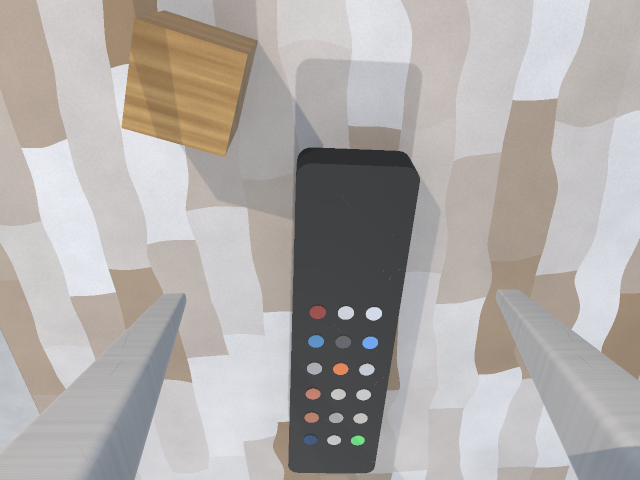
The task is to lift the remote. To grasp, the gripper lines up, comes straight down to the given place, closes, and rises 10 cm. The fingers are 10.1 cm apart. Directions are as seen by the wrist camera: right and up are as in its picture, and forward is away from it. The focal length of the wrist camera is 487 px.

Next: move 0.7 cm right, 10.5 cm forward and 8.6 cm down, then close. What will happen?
It's held firmly, and lifts cleanly.

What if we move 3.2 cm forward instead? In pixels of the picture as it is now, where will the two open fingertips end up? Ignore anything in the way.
(208, 287) and (466, 284)

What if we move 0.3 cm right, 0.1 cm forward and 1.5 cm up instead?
(196, 251) and (504, 248)
